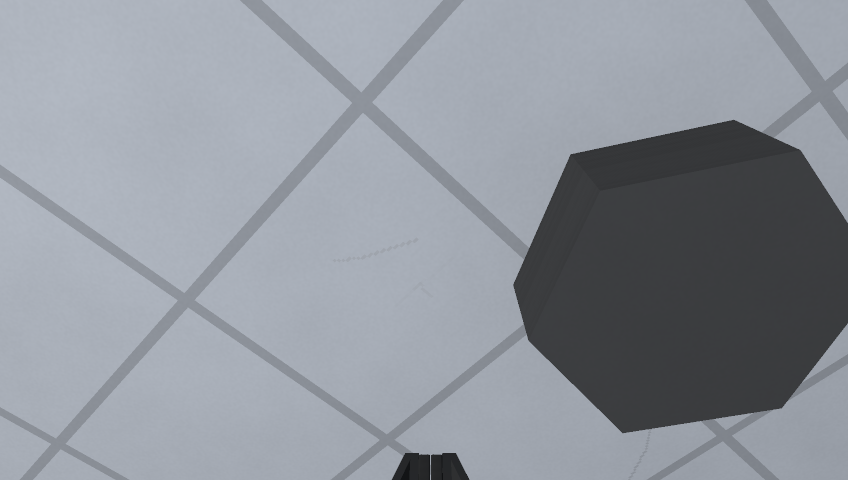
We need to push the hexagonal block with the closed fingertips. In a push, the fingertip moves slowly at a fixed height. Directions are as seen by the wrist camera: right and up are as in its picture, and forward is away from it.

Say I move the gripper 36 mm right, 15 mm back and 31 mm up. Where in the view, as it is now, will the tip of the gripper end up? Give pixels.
(628, 331)

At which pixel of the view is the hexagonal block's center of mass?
(676, 281)

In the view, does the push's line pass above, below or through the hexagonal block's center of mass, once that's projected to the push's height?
Through it

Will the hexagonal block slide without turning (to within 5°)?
Yes
